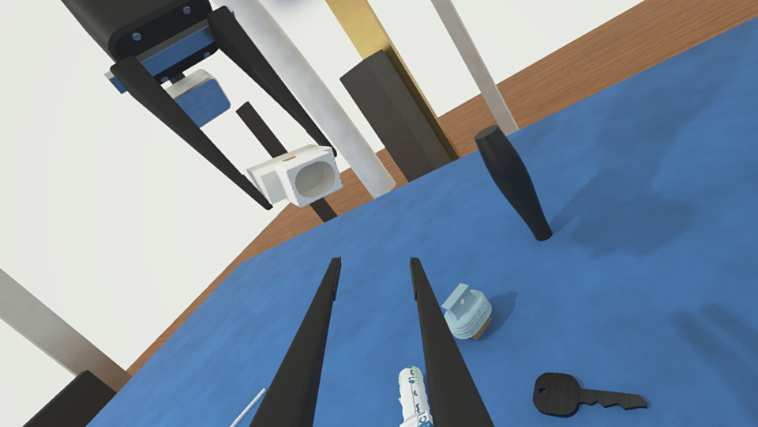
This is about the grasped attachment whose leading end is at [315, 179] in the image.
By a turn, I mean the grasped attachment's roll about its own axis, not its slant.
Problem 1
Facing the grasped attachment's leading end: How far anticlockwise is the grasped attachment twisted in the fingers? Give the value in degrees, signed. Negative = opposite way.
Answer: -15
